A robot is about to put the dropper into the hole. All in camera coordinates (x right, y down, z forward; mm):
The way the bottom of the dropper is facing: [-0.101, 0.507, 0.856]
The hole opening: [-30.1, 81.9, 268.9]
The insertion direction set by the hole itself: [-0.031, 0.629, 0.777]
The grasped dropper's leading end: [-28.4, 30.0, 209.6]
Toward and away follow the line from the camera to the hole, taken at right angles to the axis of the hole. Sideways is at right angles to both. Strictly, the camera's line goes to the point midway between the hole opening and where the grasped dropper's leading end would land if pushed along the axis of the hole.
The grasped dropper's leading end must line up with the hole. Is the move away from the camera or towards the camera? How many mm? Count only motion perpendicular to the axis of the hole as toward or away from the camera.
3 mm towards

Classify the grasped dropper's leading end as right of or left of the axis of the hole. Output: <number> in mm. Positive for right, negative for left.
0

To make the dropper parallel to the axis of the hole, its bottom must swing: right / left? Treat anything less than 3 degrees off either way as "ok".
ok

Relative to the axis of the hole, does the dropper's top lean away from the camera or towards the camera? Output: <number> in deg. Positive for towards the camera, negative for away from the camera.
+9
